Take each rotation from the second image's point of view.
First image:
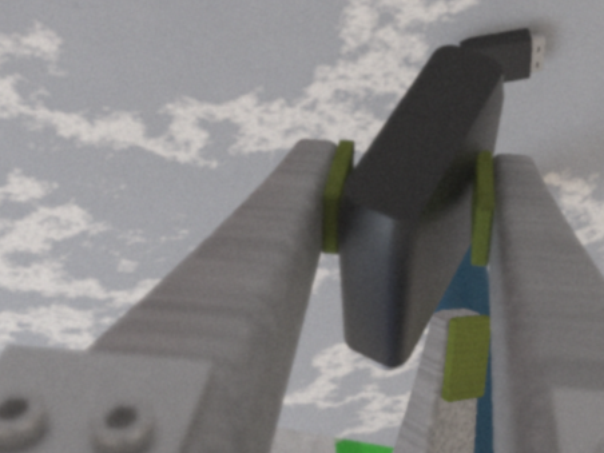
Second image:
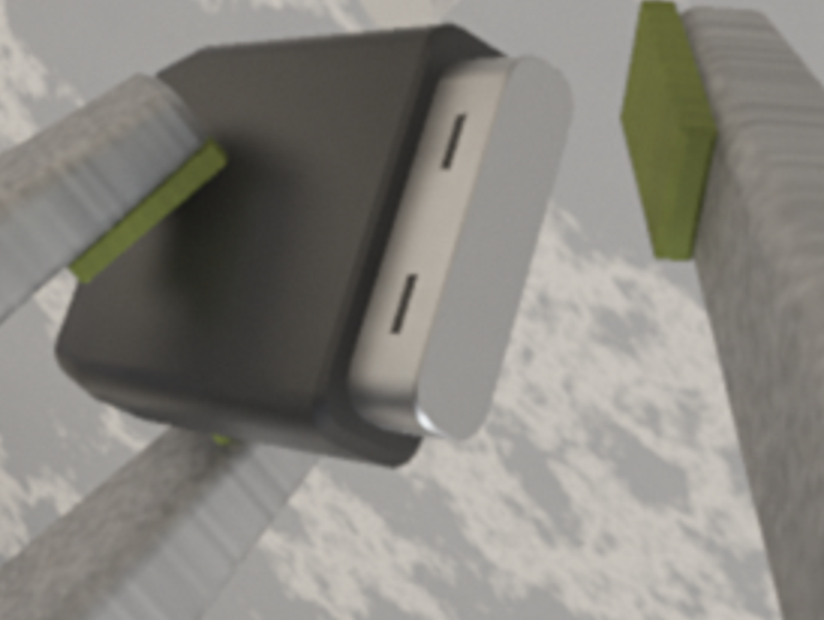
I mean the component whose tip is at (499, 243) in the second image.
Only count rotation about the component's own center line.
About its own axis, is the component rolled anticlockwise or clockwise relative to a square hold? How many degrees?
22° anticlockwise
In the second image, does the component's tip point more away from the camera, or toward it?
Toward
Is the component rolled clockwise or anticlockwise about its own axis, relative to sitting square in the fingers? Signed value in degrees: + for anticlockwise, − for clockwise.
22
